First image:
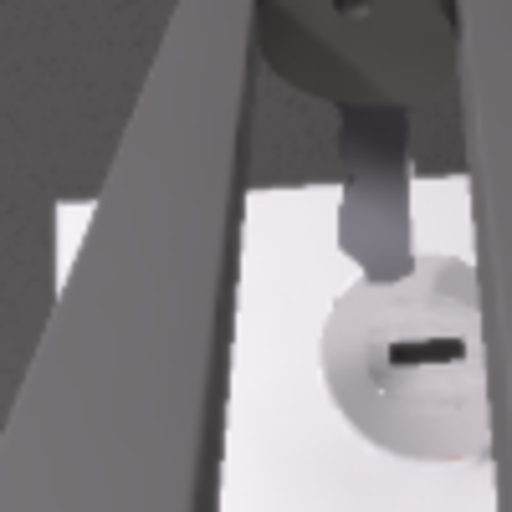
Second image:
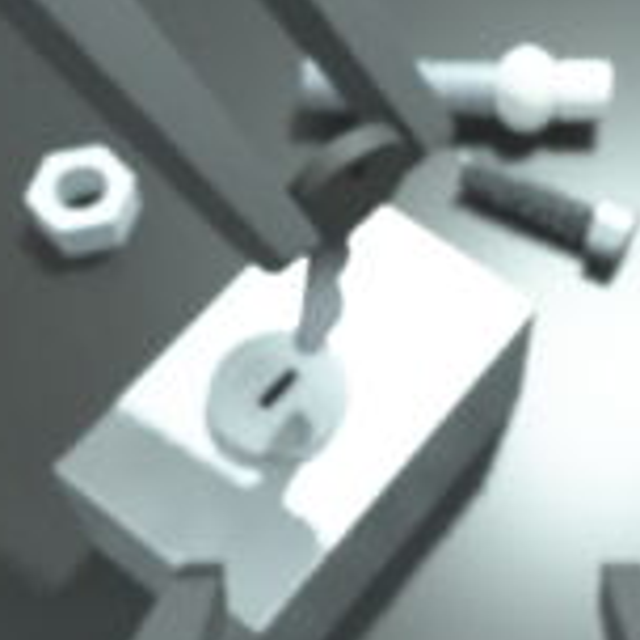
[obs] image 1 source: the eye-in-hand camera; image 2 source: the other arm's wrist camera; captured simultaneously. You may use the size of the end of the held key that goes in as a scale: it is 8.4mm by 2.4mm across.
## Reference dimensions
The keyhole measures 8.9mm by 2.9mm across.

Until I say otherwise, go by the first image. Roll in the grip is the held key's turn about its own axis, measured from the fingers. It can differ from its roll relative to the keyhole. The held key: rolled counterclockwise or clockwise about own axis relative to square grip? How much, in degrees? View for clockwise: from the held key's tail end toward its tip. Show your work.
Across its tip, its midline runs from (368, 273) to (390, 275)
Square in the fingers, that would run from (368, 275) to (390, 274)
So it's rolled about 7° clockwise
Final answer: clockwise, 7°
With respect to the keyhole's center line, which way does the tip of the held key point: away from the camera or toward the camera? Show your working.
Tip at (379, 274)
30 mm back along its center line: (365, 112)
If it were straight, that would be at (393, 140)
The difference has a component of 24.8 px away from the camera
At about 8.8 px/mm, that's 24.8 / 8.8 = 2.8 mm
Its tail end leans asin(2.8 / 30) = 5° that way, so its tip points toward the camera
Final answer: toward
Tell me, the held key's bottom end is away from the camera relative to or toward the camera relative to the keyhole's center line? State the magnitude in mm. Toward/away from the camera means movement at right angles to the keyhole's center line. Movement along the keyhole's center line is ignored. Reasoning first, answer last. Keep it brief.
The first image: tip at (379, 274), keyhole at (427, 351)
The second image: tip at (316, 346), keyhole at (278, 388)
Let g be the gap along the axis, d the offset away from the first image's camera, and s the offset to the right in the first image
s ≈ -6.5 mm
In the first image it looks 7.1 mm out along the axis: 0.4 g + 0.91 d + 0.03 s = 7.1
In the second image it looks 5.7 mm out along the axis: 0.47 g - 0.78 d - 0.4 s = 5.7
Solving: g = 11.5 mm, d = 3.0 mm
Final answer: away, 3.0 mm
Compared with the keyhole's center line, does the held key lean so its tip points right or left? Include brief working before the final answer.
Tip at (379, 274)
30 mm back along its center line: (365, 112)
If it were straight, that would be at (393, 140)
The difference has a component of 31.1 px left
At about 9.77 px/mm, that's 31.1 / 9.77 = 3.2 mm
Its tail end leans asin(3.2 / 30) = 6° that way, so its tip points right
Final answer: right
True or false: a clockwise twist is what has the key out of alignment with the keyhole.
True
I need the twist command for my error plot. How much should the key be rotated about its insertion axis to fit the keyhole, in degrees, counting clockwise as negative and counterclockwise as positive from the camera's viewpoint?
13°
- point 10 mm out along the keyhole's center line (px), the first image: (433, 313)
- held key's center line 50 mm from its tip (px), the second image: (349, 161)
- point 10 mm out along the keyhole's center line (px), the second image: (274, 360)
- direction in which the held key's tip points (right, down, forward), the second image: [-0.15, 0.51, 0.85]
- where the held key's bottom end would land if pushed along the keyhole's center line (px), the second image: (319, 379)
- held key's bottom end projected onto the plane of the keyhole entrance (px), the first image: (375, 319)
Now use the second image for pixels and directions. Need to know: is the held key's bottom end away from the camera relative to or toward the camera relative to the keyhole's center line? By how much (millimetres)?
away, 0.6 mm
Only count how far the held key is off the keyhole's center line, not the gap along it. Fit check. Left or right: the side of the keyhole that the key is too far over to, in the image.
Right
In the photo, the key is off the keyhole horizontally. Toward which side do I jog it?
The left side
